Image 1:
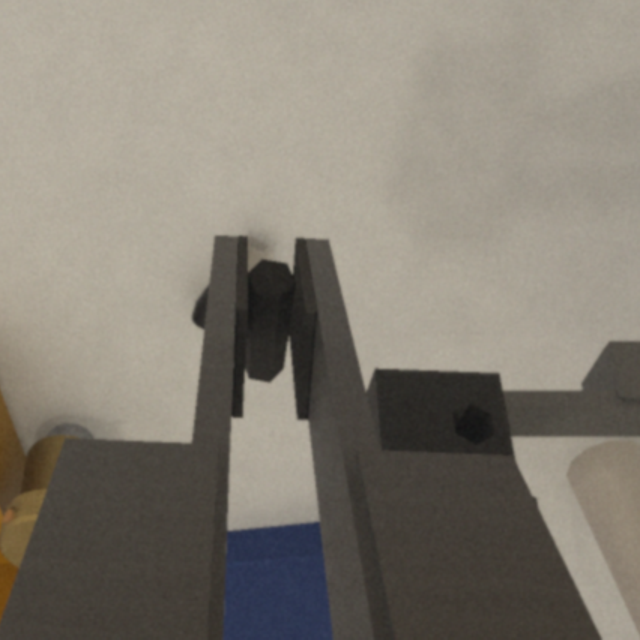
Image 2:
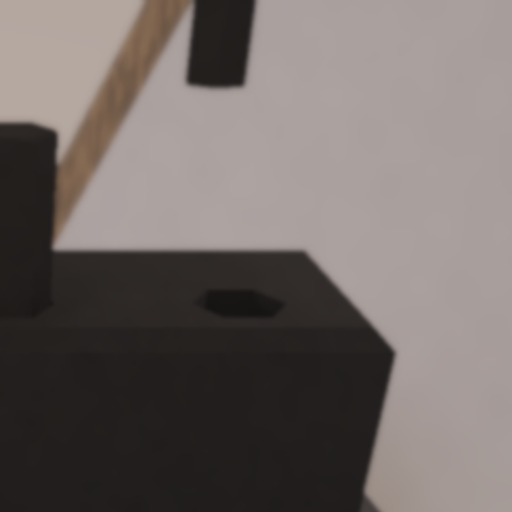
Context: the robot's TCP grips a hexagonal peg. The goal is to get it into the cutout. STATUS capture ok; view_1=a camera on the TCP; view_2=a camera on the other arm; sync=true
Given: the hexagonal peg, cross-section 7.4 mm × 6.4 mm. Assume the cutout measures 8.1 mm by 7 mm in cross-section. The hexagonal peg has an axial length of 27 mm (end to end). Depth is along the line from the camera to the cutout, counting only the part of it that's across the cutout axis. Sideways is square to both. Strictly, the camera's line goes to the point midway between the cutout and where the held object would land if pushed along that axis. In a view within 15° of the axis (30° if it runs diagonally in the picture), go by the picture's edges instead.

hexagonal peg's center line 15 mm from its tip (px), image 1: x=267, y=320

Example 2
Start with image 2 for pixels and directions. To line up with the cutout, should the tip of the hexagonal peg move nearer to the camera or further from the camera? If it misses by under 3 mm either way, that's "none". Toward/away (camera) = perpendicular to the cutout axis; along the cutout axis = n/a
nearer

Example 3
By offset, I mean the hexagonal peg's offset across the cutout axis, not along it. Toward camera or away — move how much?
38.6 mm toward the camera.

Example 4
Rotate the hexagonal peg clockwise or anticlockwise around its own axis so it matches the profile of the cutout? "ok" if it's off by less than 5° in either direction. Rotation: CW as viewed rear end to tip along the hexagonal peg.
clockwise

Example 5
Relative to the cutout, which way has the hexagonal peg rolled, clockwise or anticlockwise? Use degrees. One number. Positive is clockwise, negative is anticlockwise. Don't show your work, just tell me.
-20.3
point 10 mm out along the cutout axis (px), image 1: x=489, y=400
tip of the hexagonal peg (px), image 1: x=262, y=365
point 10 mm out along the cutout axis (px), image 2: x=256, y=183
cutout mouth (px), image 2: x=239, y=303
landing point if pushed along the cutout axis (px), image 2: x=202, y=187
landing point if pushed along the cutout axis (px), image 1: x=260, y=393
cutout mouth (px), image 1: x=473, y=423
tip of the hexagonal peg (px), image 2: x=214, y=84
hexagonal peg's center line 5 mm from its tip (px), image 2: x=220, y=34
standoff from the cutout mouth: 11.2 mm
